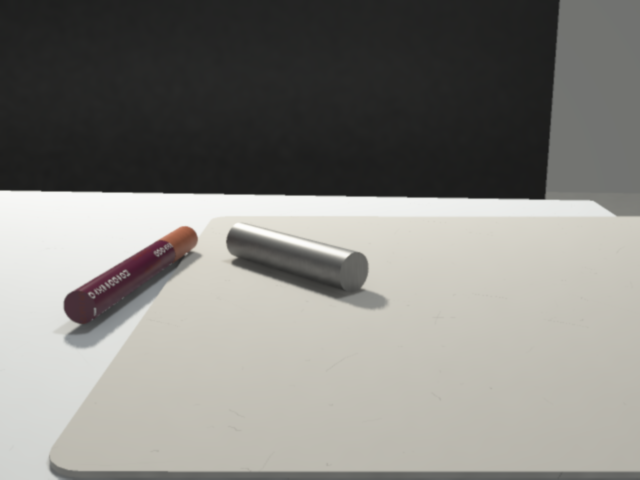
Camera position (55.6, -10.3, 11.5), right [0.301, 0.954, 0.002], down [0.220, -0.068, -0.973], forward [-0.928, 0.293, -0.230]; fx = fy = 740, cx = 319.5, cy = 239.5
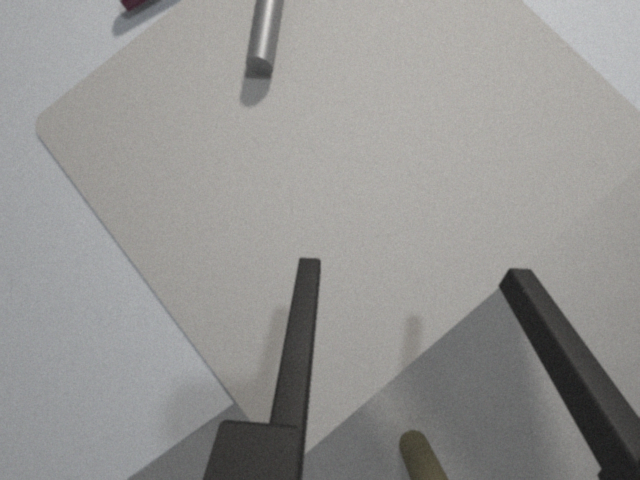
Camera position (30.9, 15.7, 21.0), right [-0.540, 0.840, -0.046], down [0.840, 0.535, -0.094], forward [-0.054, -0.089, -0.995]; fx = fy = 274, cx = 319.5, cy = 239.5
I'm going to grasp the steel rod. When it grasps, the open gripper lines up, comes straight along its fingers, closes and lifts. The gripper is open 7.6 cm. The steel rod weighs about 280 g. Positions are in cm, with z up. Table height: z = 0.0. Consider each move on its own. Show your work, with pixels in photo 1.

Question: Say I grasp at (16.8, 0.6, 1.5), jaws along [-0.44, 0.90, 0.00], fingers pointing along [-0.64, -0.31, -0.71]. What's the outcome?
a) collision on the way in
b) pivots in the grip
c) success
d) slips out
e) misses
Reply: Open fingertips: (242, 259) and (344, 237)
Their height above the table: 1.5 cm
Way in: clear.
The fingers overlap it by 1.4 cm from their tips.
Width at the pads: 2.0 cm
Once gripped, the pads press on it about 15° from head-on.
Weight: about 280 g
Center of mass: (292, 254)
The pads can hold that.
Answer: c

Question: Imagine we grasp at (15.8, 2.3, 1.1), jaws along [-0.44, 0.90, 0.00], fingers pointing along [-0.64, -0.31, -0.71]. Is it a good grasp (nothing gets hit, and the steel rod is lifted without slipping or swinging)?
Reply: Open fingertips: (270, 260) and (366, 238)
Their height above the table: 1.1 cm
Way in: clear.
The fingers overlap it by 2.0 cm from their tips.
Width at the pads: 2.1 cm
Once gripped, the pads press on it about 10° from head-on.
Weight: about 280 g
Center of mass: (292, 254)
The pads can hold that.
Answer: Yes.

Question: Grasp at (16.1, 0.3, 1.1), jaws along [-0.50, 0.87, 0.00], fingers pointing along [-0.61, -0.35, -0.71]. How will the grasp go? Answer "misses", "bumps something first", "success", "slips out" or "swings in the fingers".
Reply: Open fingertips: (237, 266) and (332, 241)
Their height above the table: 1.1 cm
Way in: clear.
The fingers overlap it by 2.1 cm from their tips.
Width at the pads: 2.1 cm
Once gripped, the pads press on it about 5° from head-on.
Weight: about 280 g
Center of mass: (292, 254)
The pads can hold that.
Answer: success

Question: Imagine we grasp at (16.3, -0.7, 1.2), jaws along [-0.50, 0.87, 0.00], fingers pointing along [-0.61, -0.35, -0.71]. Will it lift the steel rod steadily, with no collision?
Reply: Open fingertips: (219, 267) and (317, 242)
Their height above the table: 1.2 cm
Way in: clear.
The fingers overlap it by 2.0 cm from their tips.
Width at the pads: 2.1 cm
Once gripped, the pads press on it head-on.
Weight: about 280 g
Center of mass: (292, 254)
The pads can hold that.
Answer: Yes.

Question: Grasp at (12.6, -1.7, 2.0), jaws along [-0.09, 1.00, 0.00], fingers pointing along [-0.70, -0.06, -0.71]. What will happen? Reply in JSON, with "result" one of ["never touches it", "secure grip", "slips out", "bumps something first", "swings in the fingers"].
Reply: Open fingertips: (178, 231) and (299, 221)
Their height above the table: 2.0 cm
Way in: clear.
The fingers overlap it by 0.7 cm from their tips.
They meet a corner or a slope.
That's too steep for friction to hold.
Answer: {"result": "slips out"}

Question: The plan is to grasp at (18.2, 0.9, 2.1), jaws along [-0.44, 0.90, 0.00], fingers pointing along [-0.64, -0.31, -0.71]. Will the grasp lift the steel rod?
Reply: Open fingertips: (254, 255) and (357, 233)
Their height above the table: 2.1 cm
Way in: clear.
The fingers overlap it by 0.7 cm from their tips.
They meet a corner or a slope.
That's too steep for friction to hold.
Answer: No.

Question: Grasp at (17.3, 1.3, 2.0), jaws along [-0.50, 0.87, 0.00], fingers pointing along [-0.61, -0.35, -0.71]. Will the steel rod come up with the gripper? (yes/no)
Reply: Open fingertips: (261, 253) and (355, 230)
Their height above the table: 2.0 cm
Way in: clear.
The fingers overlap it by 0.8 cm from their tips.
They meet a corner or a slope.
That's too steep for friction to hold.
Answer: no
